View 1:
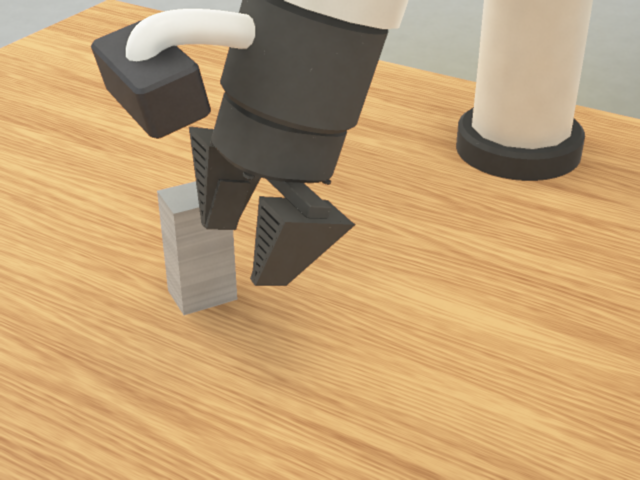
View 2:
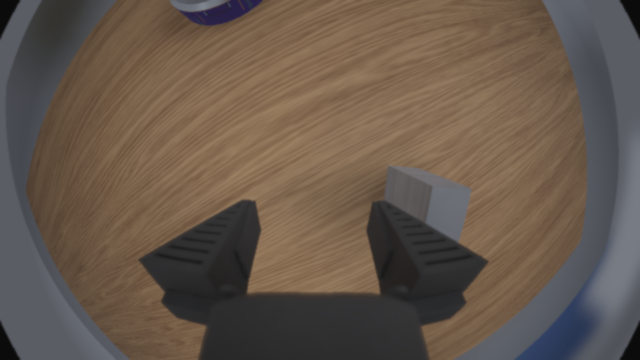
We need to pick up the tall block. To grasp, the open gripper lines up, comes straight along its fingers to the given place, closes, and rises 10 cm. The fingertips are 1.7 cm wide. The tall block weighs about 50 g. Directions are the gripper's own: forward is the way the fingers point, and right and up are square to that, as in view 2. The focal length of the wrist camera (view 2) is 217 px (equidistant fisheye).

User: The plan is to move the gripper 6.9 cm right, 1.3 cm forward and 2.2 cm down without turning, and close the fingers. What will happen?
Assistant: It's held firmly, and lifts cleanly.

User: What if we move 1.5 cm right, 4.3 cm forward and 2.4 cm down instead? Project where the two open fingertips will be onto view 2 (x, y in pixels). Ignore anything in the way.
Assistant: (300, 199) and (372, 199)

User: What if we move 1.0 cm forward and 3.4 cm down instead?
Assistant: (271, 248) and (355, 249)

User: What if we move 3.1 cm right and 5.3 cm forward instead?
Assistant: (326, 159) and (397, 161)

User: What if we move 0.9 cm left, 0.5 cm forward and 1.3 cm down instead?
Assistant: (246, 227) and (343, 229)
